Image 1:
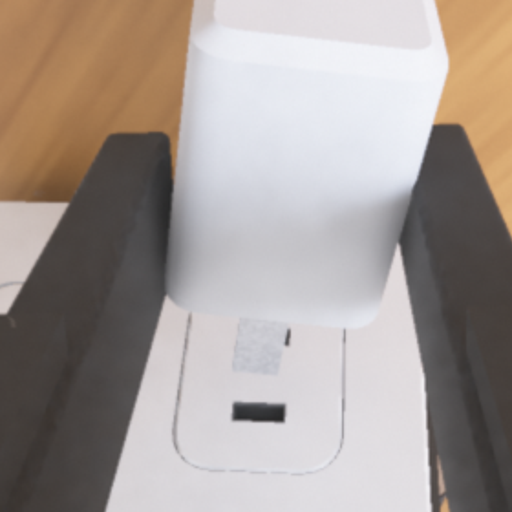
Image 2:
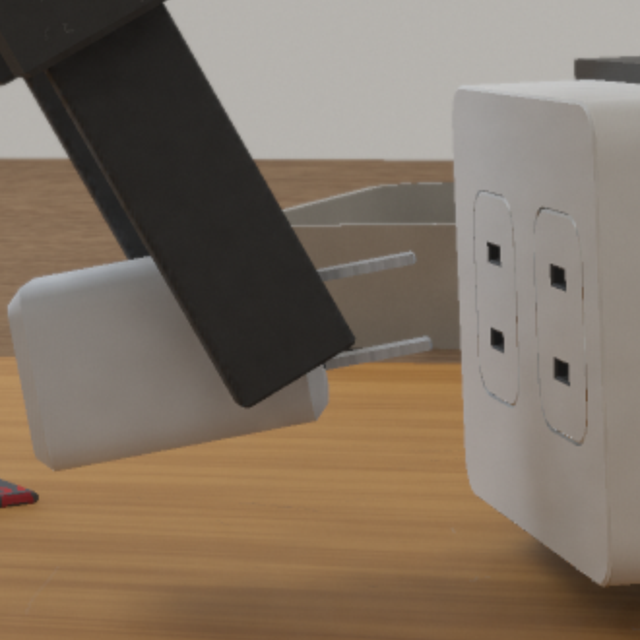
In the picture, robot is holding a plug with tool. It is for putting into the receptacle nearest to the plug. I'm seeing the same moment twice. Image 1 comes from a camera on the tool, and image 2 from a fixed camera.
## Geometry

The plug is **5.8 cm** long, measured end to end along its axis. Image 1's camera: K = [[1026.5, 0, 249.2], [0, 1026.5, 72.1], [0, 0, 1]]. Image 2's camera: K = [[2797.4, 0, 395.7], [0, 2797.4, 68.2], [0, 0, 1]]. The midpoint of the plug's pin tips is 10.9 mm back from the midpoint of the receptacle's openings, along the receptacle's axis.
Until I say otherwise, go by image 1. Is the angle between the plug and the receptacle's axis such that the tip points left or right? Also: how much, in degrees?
11.6° left
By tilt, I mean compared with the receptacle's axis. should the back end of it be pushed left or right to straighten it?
left
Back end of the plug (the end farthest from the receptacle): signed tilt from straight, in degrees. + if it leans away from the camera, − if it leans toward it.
6.7°
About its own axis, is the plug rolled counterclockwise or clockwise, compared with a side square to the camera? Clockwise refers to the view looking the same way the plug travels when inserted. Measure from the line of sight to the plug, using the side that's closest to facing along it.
counterclockwise
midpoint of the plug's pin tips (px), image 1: (255, 334)
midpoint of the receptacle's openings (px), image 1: (261, 373)
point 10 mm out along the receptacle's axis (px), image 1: (257, 336)
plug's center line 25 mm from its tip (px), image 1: (279, 206)
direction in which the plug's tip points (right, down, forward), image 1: [-0.12, 0.81, 0.57]
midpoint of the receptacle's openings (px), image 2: (495, 297)
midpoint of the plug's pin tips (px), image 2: (423, 299)
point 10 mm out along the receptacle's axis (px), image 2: (429, 301)
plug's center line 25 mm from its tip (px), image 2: (254, 332)
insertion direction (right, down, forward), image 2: [0.98, -0.05, 0.21]
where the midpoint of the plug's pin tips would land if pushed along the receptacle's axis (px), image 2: (495, 295)
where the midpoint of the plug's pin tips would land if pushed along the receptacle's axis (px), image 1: (260, 375)
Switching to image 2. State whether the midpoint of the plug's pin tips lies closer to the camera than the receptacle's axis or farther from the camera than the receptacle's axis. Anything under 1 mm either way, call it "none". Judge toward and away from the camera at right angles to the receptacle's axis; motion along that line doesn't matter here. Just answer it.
none
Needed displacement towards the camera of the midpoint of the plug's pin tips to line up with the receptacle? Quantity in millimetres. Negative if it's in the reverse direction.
-0.2
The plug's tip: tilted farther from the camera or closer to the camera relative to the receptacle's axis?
closer
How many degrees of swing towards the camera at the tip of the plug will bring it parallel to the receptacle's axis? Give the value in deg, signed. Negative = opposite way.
-11.3
